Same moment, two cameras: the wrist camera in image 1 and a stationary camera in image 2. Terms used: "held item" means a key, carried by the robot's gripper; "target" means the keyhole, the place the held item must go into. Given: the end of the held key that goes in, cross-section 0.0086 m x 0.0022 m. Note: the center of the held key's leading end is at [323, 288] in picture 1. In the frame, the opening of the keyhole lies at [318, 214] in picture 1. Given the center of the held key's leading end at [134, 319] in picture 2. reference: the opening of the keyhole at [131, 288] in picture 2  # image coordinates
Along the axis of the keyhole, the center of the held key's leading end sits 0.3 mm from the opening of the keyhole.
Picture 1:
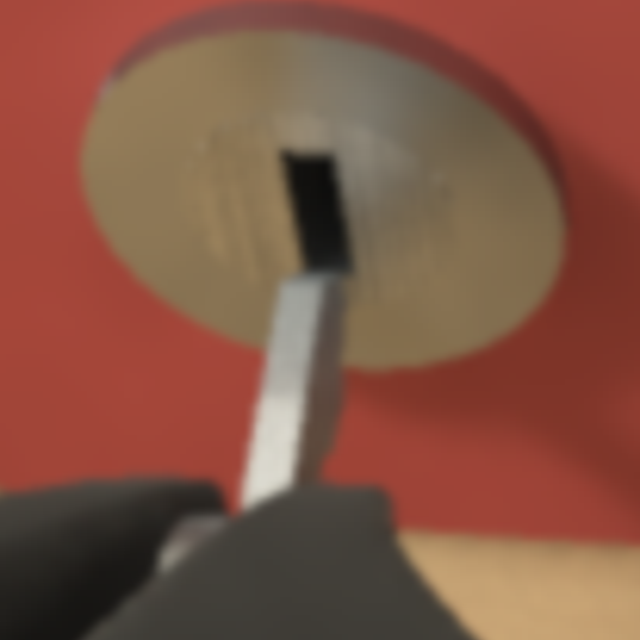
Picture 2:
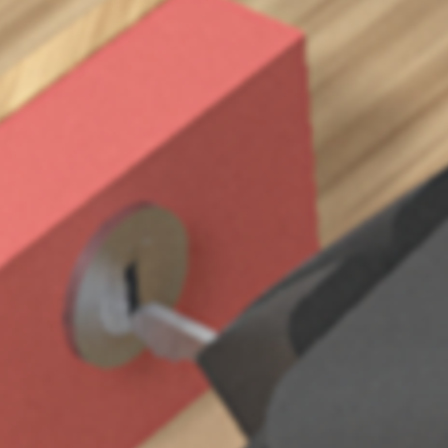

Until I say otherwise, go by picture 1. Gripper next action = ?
Tilt the key's tail end 3 degrees left and 2 degrees closer to the camera, pivoting on its tip. Shift the key 1.2 mm left and 5.5 mm closer to the camera. Then guide it straight in.
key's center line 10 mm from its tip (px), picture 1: [298, 442]
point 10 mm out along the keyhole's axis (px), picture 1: [281, 363]
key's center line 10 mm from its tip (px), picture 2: [187, 346]
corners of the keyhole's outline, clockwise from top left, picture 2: [122, 268], [135, 258], [141, 307], [128, 318]
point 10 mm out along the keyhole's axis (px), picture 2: [183, 313]
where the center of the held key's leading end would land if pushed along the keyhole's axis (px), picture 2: [133, 319]
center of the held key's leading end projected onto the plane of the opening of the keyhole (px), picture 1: [324, 284]
